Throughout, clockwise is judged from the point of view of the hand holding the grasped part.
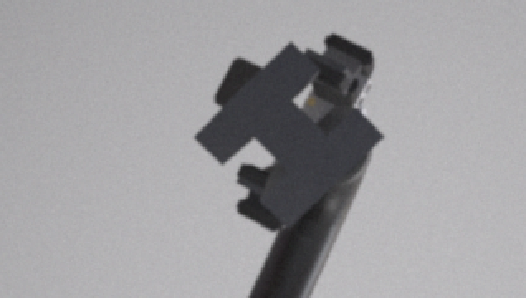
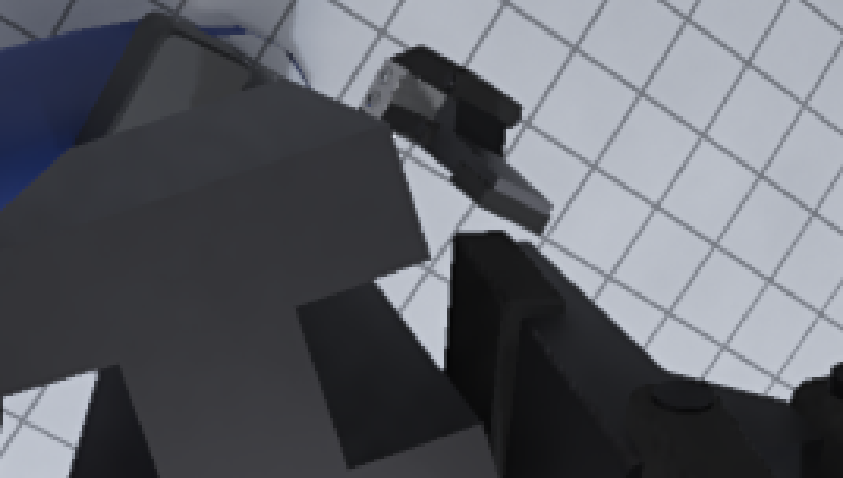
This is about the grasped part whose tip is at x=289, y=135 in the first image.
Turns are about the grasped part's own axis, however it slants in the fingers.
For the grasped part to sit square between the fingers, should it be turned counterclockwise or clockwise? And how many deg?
Clockwise, 18°
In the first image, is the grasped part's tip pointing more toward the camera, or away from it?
Toward
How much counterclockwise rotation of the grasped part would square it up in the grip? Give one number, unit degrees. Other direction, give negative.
-18
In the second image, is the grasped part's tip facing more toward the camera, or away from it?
Away
